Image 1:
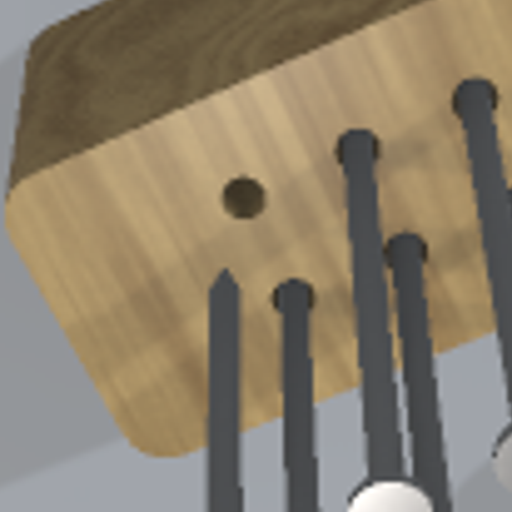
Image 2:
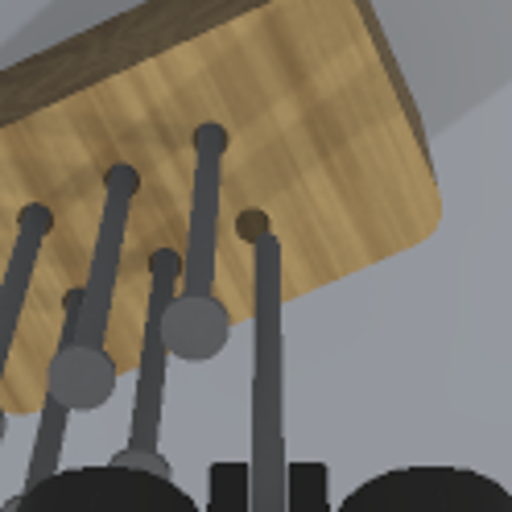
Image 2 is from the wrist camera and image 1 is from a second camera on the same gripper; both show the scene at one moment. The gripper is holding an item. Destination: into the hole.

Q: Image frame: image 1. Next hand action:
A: Move the item 1.3 mm right and 1.7 mm closer to the camera. Then push it straight in.
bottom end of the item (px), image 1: [224, 269]
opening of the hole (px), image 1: [243, 198]
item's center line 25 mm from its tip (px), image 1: [224, 474]
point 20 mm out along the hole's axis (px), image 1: [245, 347]
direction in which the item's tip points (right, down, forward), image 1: [0.00, -0.65, 0.76]
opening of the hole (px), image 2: [252, 225]
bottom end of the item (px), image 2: [267, 233]
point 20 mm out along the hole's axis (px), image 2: [251, 307]
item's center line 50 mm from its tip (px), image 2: [268, 493]
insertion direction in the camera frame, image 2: [0.00, -0.45, 0.89]
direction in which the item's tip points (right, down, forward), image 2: [0.00, -0.45, 0.89]
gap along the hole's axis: 6.9 mm
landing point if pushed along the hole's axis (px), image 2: [267, 207]
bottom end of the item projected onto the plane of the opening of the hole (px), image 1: [225, 221]
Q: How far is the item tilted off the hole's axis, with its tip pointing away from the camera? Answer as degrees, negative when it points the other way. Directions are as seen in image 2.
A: 0.0
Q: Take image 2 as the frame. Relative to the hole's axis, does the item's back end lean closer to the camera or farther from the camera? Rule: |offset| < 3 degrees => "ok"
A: ok
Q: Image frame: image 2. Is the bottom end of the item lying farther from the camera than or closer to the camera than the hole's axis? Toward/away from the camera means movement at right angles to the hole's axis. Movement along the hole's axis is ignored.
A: closer
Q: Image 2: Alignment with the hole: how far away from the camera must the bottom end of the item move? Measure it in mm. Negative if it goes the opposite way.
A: 1.7
